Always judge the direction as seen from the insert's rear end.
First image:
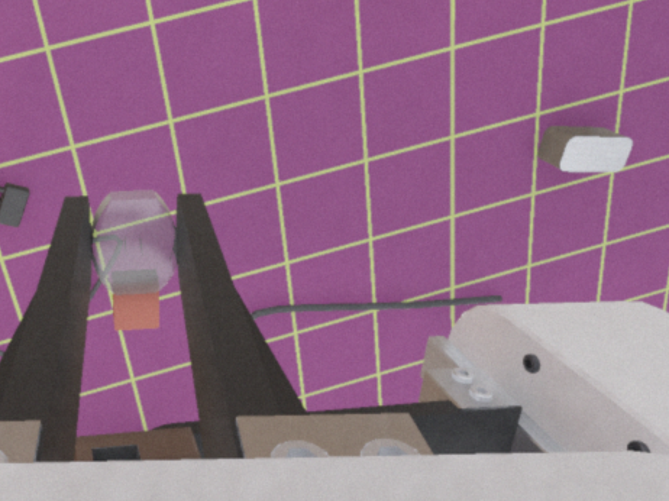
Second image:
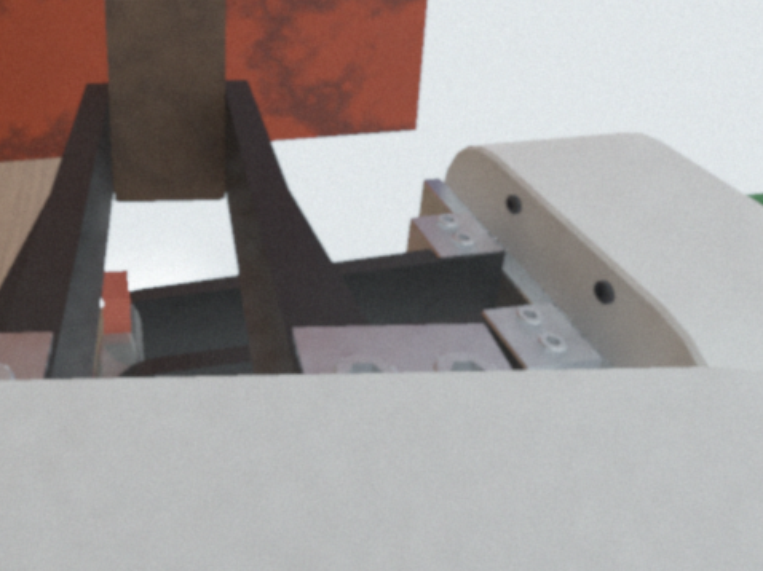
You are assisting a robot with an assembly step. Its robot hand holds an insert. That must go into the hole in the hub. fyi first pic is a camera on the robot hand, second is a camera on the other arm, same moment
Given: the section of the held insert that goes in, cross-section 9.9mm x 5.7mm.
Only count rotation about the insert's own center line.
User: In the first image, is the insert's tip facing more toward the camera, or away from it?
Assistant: away

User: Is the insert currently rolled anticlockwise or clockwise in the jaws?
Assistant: anticlockwise

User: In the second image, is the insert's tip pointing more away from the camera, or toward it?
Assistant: toward
